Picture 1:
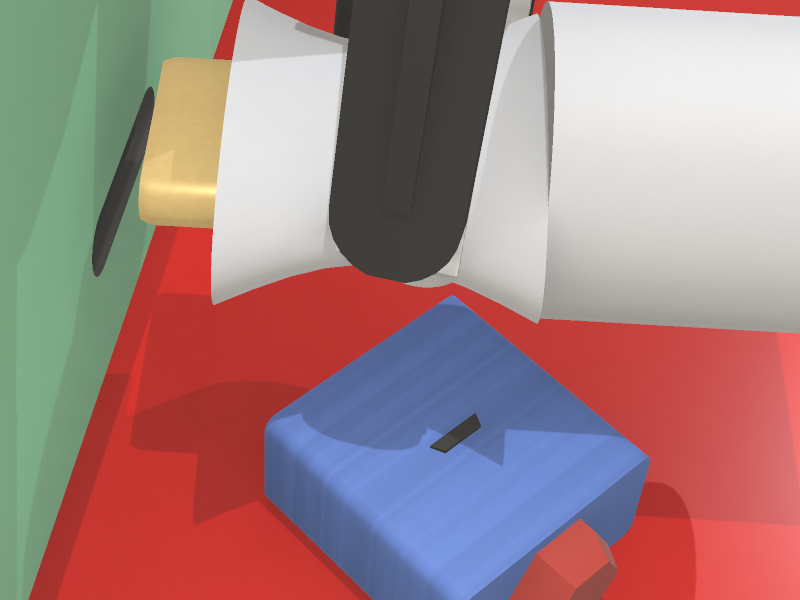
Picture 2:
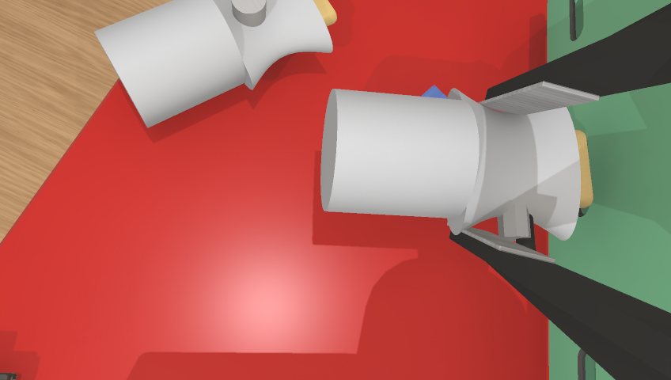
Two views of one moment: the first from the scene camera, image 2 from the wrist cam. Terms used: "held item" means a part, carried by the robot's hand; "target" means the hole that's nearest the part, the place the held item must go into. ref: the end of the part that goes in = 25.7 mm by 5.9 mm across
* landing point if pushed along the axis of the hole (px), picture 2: (594, 170)
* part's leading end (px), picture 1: (153, 137)
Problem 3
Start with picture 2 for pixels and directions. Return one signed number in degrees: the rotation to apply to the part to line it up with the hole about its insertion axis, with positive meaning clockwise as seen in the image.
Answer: -3
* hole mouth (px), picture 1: (124, 178)
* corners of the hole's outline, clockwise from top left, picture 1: (150, 85), (153, 123), (97, 278), (93, 239)
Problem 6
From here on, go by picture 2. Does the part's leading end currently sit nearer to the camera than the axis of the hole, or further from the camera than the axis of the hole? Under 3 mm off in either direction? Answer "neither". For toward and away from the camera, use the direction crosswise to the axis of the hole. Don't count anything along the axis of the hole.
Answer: nearer
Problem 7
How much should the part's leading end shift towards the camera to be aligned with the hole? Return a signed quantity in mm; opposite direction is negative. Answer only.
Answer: -6
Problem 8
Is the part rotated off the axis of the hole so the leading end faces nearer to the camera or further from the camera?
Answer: further
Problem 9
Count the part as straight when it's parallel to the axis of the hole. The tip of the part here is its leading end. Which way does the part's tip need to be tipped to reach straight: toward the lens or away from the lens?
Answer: Toward the lens, by 3°.
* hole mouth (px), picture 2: (580, 176)
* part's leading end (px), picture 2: (583, 168)
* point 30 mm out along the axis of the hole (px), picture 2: (494, 159)
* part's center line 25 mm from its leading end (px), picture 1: (375, 150)
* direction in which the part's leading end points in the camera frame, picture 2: [0.99, 0.06, 0.13]
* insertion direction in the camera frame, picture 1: [-0.99, -0.15, 0.05]
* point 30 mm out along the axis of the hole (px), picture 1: (381, 218)
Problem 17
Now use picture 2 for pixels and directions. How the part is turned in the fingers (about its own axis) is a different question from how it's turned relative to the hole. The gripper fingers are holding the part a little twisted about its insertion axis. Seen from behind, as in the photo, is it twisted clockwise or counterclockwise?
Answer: Counterclockwise
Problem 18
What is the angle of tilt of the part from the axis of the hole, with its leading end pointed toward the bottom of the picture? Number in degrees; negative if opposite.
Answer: -6
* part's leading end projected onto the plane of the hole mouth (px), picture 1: (122, 132)
